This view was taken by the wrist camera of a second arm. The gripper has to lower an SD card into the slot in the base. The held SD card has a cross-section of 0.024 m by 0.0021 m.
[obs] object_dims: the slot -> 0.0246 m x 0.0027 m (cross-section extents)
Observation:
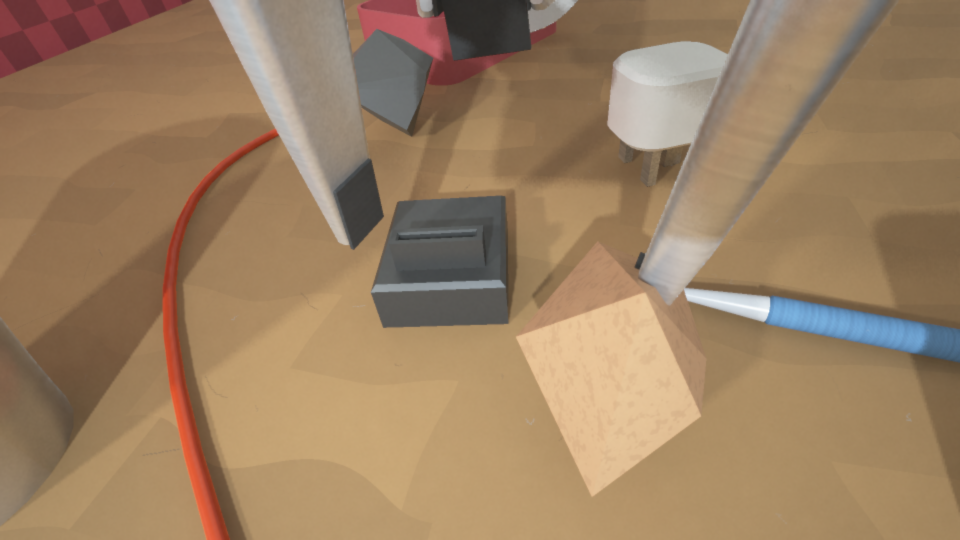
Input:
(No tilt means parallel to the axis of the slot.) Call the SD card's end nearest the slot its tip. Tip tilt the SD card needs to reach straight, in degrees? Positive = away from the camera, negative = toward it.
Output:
+5.3°
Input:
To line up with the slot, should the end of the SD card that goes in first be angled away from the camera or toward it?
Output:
away
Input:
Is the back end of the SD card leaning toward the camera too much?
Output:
No
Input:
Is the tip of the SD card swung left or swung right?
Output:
It's swung right.
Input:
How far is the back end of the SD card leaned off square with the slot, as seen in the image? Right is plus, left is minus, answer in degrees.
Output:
-4.3°
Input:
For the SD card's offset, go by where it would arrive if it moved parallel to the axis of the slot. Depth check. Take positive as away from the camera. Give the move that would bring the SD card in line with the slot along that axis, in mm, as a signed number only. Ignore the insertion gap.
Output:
-30.7
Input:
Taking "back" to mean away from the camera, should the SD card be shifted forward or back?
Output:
forward
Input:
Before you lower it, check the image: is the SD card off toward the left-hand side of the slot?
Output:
No
